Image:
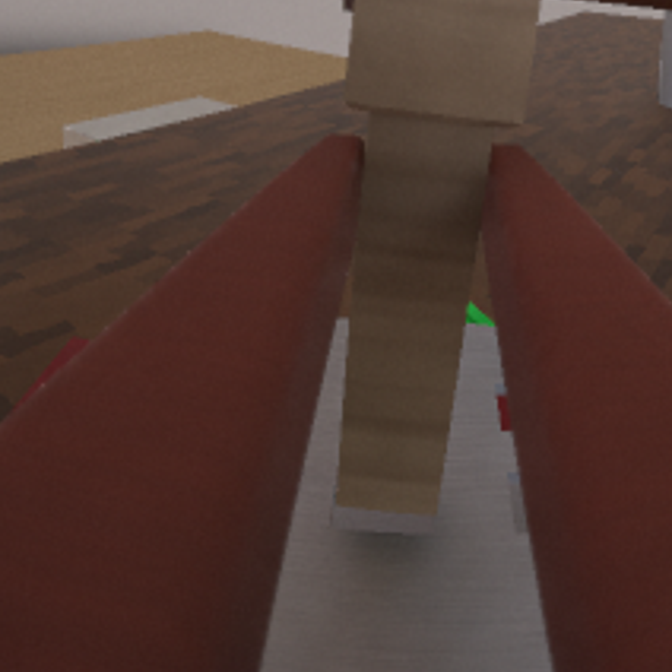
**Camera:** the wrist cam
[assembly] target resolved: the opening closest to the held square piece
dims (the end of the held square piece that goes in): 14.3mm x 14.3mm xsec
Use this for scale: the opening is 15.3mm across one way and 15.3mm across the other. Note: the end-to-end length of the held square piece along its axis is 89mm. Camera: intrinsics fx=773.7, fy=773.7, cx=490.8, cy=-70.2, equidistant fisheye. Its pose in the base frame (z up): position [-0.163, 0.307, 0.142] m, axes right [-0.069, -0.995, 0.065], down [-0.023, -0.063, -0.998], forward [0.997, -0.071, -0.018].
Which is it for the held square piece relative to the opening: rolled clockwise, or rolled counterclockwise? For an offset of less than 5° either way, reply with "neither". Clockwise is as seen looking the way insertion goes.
neither
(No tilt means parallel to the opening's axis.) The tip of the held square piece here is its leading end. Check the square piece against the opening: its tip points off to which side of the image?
Left
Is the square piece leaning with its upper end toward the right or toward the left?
Its upper end is leaning toward the right.
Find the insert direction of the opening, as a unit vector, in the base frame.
[0.00, 0.00, -1.00]
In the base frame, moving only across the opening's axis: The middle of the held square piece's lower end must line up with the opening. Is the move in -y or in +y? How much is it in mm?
+y, 0.7 mm
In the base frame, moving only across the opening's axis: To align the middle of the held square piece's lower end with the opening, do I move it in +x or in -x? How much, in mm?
+x, 0.3 mm
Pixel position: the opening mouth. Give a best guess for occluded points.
(383, 499)
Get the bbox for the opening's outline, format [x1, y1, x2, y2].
[328, 465, 434, 534]
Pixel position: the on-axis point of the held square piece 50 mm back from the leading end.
(421, 188)
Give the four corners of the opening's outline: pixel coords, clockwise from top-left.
(338, 465), (433, 471), (434, 534), (328, 528)
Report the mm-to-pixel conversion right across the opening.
6.6
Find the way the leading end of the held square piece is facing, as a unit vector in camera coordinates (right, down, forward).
[-0.13, 0.99, 0.02]
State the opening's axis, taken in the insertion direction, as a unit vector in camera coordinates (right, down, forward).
[-0.06, 1.00, 0.02]
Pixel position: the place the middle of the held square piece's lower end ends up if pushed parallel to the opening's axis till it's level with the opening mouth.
(387, 500)
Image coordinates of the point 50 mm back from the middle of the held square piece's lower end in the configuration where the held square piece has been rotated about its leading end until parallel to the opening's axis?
(395, 184)
